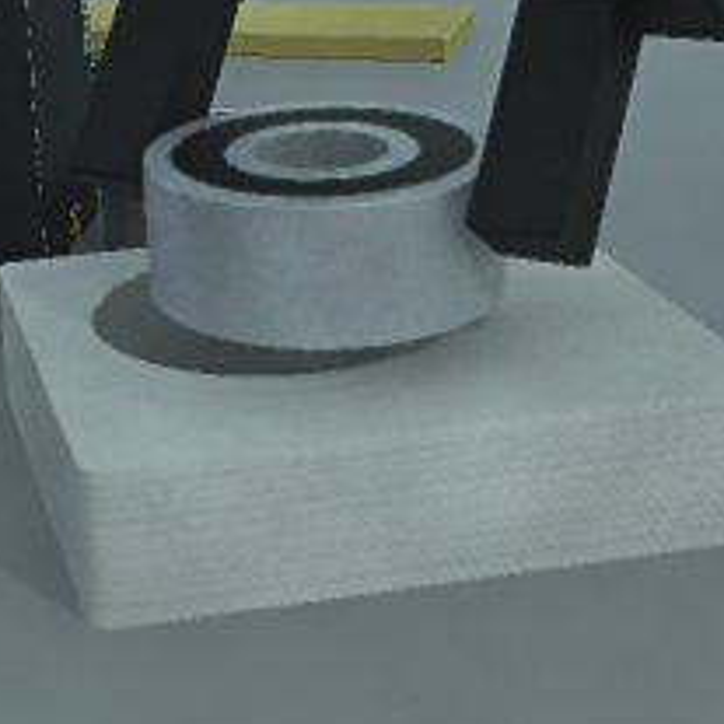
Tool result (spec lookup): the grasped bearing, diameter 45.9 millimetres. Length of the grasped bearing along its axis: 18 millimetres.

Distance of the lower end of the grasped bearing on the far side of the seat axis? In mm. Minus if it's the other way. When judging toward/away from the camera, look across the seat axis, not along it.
-6.7
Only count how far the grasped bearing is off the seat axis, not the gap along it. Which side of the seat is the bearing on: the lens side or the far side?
the lens side
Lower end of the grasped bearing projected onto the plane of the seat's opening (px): (327, 325)
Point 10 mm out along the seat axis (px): (262, 238)
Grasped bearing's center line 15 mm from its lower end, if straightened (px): (323, 170)
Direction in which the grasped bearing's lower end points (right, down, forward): [0.07, 0.96, 0.28]
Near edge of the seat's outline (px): (264, 375)
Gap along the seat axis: 6.2 mm
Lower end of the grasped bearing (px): (325, 280)
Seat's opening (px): (264, 308)
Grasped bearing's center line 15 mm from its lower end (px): (322, 171)
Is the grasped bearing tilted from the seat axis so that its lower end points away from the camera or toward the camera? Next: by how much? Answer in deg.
Away, 1°
